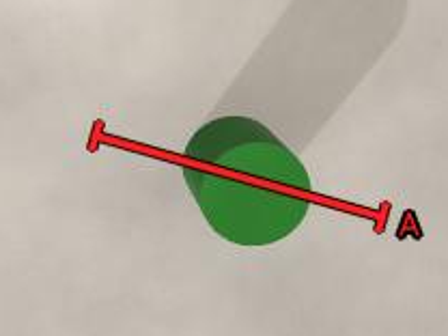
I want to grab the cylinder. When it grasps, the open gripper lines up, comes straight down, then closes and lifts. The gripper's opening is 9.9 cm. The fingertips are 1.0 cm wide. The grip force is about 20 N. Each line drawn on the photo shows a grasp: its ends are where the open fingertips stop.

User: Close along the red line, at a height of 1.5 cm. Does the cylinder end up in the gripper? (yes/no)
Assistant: yes
